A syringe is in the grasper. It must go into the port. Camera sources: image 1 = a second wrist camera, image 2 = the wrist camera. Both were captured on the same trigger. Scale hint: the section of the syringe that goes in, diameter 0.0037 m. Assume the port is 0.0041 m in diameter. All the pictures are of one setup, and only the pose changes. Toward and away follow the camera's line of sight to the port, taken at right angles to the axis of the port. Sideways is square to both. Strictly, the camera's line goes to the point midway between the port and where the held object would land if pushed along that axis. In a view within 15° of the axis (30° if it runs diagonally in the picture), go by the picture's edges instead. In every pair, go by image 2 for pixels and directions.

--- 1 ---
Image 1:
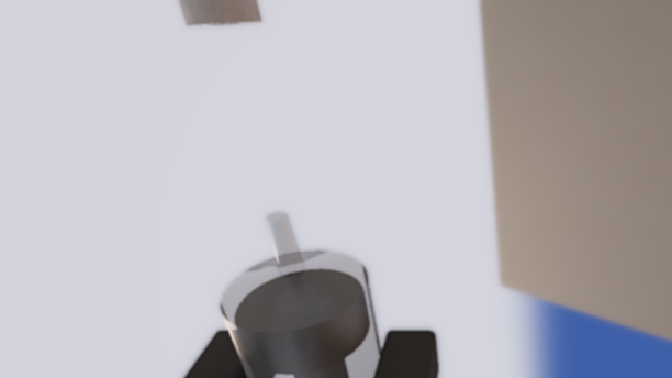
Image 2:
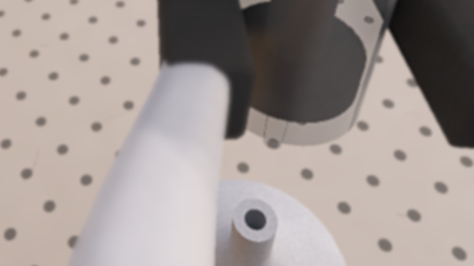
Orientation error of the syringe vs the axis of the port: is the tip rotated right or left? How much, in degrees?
1° left

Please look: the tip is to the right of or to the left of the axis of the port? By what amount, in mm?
0.4 mm right

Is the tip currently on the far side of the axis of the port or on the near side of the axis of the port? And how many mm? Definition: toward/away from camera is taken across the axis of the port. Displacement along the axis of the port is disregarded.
1.2 mm to the far side

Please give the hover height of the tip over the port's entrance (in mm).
24.5

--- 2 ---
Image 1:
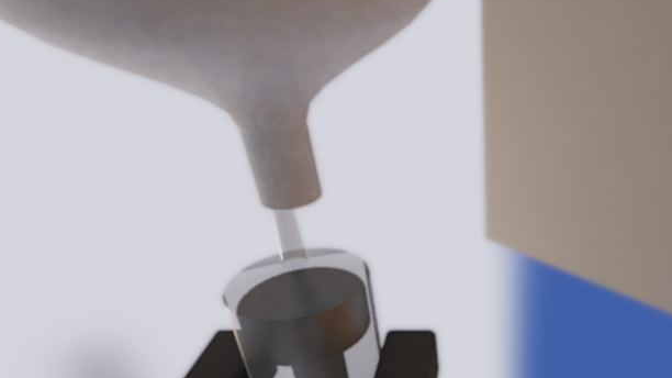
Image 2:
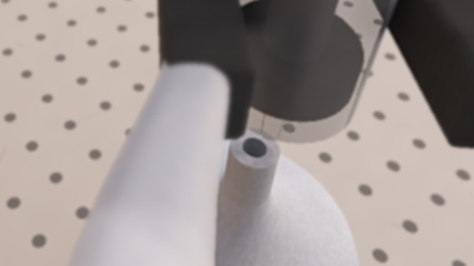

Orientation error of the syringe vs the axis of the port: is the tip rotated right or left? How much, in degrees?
1° left

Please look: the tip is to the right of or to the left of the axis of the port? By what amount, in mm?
1.9 mm right

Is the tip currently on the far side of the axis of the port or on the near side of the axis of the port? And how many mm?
1.9 mm to the far side

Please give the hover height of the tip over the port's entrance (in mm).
2.2

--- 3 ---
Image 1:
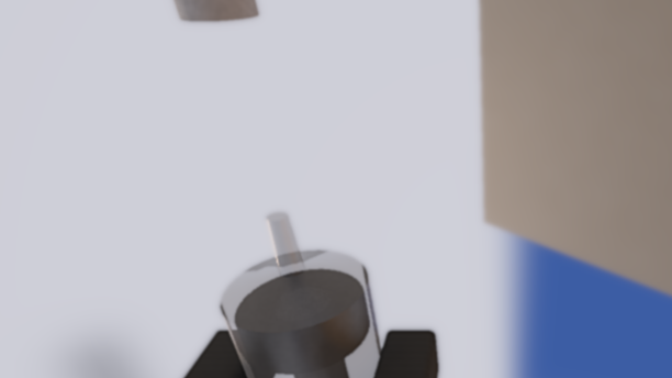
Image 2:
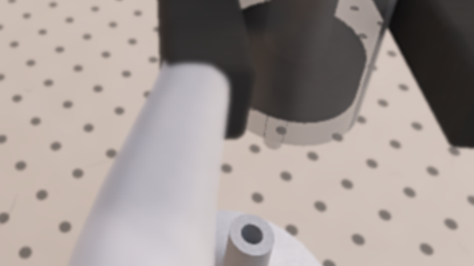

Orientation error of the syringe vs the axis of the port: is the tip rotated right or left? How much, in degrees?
0°

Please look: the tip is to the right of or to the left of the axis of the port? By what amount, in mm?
0.0 mm

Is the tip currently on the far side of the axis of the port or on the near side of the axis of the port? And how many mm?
0.0 mm

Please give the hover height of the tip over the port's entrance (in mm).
25.5

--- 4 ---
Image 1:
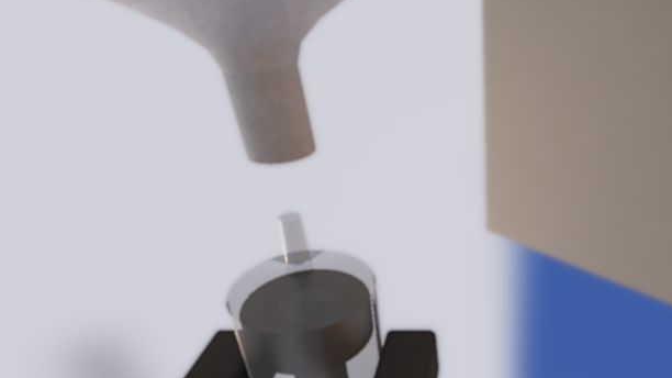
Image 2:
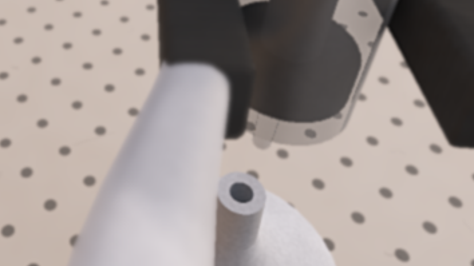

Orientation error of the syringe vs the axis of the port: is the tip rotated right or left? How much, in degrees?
3° left

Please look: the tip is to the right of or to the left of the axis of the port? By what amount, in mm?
1.6 mm right

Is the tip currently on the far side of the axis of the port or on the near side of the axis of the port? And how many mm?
2.7 mm to the far side

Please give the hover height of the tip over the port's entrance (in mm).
10.4

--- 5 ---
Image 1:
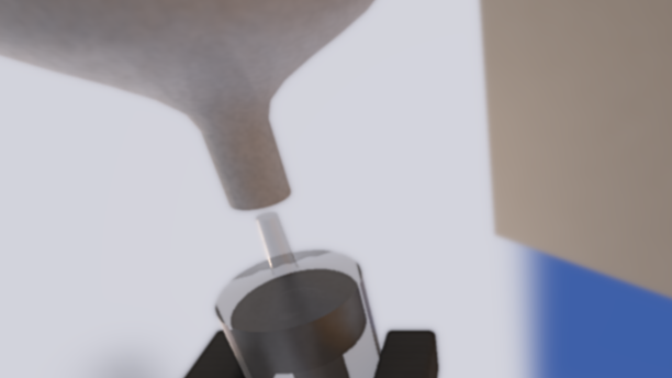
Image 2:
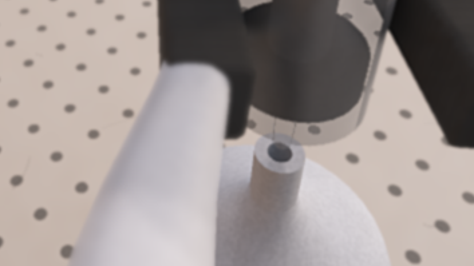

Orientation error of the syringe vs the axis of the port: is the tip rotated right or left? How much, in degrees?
0°

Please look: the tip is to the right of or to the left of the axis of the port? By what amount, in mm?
0.1 mm right

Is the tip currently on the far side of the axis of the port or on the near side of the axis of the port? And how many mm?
0.2 mm to the near side

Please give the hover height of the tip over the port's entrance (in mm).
2.8

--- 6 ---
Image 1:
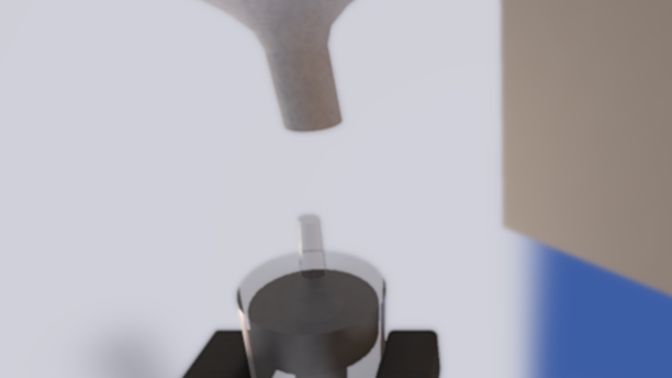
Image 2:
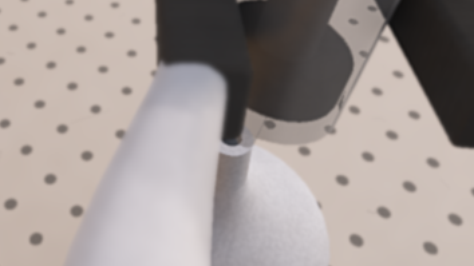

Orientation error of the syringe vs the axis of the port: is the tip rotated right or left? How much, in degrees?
9° left

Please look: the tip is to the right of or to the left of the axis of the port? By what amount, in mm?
2.4 mm right

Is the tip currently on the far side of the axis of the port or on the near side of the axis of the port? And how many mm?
9.3 mm to the near side

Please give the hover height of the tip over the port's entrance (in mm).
10.7
